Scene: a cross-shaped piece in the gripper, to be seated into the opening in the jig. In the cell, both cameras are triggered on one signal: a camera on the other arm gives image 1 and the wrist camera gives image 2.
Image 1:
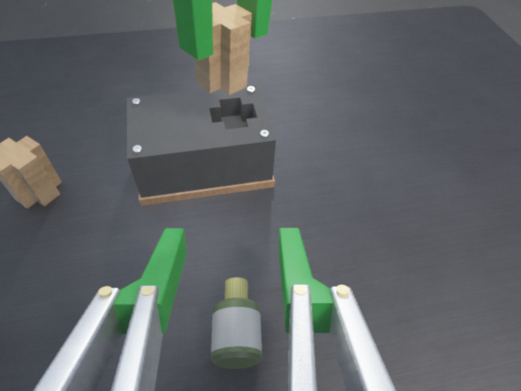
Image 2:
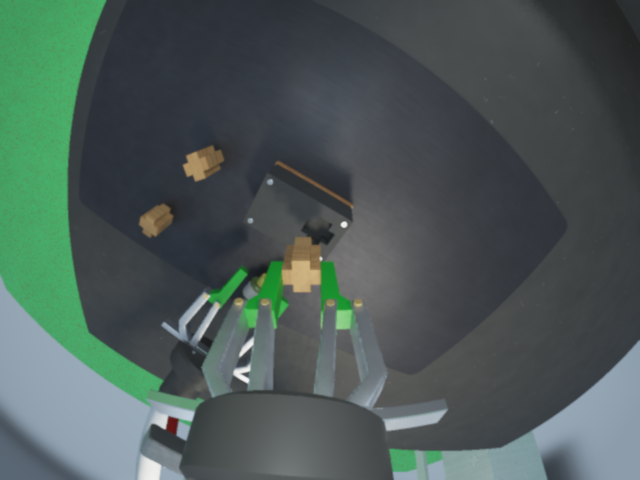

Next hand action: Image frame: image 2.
Tilt the cross-shaped piece's tail end 4° to the left, pivoting on its leading end. Roll it 31° clockwise, as seen from its tail end. Move the cross-shaped piece 7.9 mm to the right and 3.9 mm toward the viewer. Then push it straight in.
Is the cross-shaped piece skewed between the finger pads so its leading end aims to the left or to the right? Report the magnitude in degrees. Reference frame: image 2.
0°
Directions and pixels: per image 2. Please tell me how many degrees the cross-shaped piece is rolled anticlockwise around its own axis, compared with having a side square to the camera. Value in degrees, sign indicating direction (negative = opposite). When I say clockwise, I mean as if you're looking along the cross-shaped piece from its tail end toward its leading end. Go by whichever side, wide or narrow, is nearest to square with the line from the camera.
7
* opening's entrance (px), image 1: (233, 112)
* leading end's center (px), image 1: (222, 79)
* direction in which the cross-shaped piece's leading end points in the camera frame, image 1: [-0.07, 0.66, 0.75]
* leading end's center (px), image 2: (303, 251)
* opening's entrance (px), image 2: (317, 232)
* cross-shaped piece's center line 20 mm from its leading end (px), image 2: (302, 266)
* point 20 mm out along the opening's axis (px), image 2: (315, 244)
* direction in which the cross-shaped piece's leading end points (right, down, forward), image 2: [0.00, -0.47, 0.88]
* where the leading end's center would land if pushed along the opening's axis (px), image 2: (308, 234)
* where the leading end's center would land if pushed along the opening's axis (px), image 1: (224, 121)
